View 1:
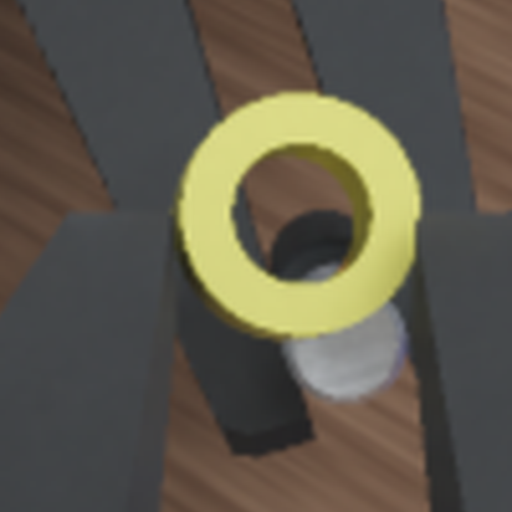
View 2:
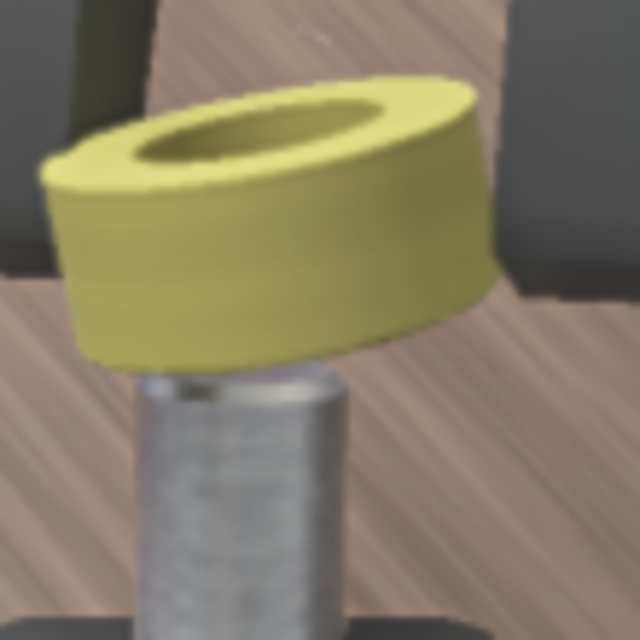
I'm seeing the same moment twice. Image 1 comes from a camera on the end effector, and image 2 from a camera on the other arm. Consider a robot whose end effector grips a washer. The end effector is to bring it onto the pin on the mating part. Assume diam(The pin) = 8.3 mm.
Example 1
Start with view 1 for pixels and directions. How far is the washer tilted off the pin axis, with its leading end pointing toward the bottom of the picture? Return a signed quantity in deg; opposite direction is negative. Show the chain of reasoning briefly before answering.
Leading end at (286, 224)
10 mm back along its center line: (310, 207)
If it were straight, that would be at (286, 229)
The difference has a component of 21.4 px toward the top of the picture
At about 16.19 px/mm, that's 21.4 / 16.19 = 1.3 mm
Its tail end leans asin(1.3 / 10) = 7° that way, so its leading end points toward the bottom of the picture
=> 7
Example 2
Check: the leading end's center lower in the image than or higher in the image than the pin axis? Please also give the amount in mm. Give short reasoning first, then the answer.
Leading end at (286, 224), pin at (345, 344)
Gap along the axis ≈ 3.5 mm
Pushed straight on, it lands at (286, 223)
Its miss has a component of 121.4 px toward the top of the picture
Scale that way ≈ 14.87 px/mm
Offset = 121.4 / 14.87 = 8.2 mm
=> 8.2 mm higher
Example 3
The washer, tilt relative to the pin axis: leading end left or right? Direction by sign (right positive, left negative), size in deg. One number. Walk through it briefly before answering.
Leading end at (286, 224)
10 mm back along its center line: (310, 207)
If it were straight, that would be at (286, 229)
The difference has a component of 24.8 px right
At about 16.19 px/mm, that's 24.8 / 16.19 = 1.5 mm
Its tail end leans asin(1.5 / 10) = 9° that way, so its leading end points left
=> -9
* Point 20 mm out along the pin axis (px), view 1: (352, 370)
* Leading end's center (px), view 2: (289, 313)
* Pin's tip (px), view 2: (242, 369)
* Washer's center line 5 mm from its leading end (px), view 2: (265, 176)
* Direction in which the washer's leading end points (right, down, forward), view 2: [0.19, 0.93, 0.33]
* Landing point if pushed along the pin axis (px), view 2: (288, 410)
